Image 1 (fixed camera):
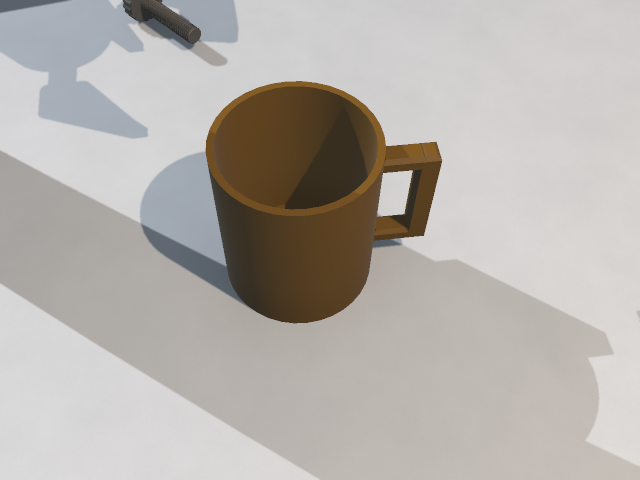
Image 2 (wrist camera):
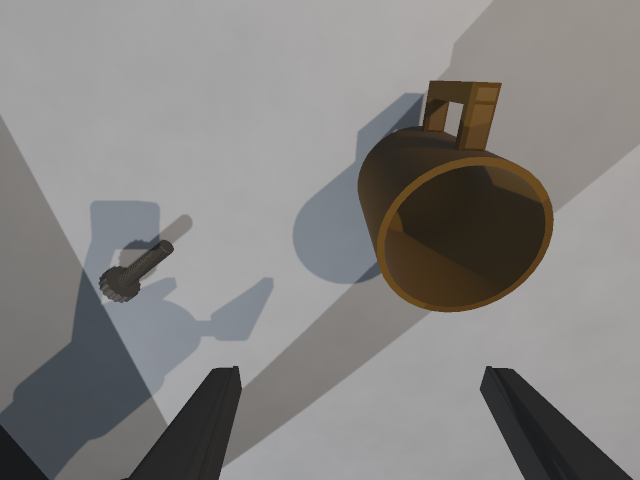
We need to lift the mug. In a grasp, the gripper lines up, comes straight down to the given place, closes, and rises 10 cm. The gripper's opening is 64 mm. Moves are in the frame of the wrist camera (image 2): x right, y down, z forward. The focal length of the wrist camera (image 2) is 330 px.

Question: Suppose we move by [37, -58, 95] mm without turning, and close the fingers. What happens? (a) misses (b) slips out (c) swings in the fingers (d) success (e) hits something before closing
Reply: d
